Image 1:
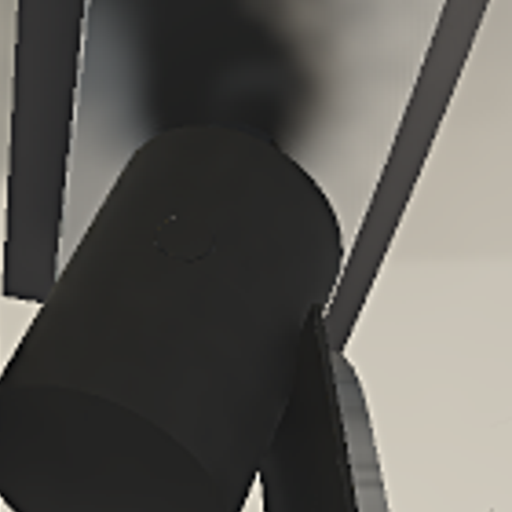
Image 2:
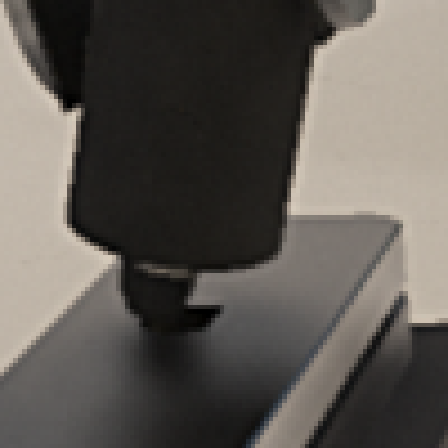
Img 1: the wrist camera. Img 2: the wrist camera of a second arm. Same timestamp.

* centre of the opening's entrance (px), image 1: x=231, y=159
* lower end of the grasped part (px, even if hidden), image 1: x=257, y=170
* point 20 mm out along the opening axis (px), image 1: x=211, y=325
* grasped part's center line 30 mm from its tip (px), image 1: x=140, y=406
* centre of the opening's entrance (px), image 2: x=187, y=318
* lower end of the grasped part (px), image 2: x=161, y=311
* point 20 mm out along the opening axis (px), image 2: x=167, y=122
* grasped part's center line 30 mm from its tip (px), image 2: x=206, y=22
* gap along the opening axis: 0.8 mm
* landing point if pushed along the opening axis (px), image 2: x=162, y=319
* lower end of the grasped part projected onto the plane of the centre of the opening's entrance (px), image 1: x=258, y=164
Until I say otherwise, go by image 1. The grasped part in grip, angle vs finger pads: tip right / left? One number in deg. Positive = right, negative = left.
27
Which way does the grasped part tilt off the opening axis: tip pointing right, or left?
right
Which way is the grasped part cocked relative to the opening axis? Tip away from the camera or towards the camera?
away
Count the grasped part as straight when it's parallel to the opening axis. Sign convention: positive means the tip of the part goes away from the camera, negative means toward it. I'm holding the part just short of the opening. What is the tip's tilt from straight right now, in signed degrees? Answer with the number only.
3
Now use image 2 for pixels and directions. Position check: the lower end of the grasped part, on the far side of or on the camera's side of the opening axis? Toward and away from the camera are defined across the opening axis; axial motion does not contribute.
far side
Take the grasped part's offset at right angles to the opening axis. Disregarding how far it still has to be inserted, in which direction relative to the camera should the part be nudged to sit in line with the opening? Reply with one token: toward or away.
toward
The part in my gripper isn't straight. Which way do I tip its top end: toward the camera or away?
Away from the camera.
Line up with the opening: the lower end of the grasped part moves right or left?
right
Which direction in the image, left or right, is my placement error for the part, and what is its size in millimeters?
Left, 2.5 mm
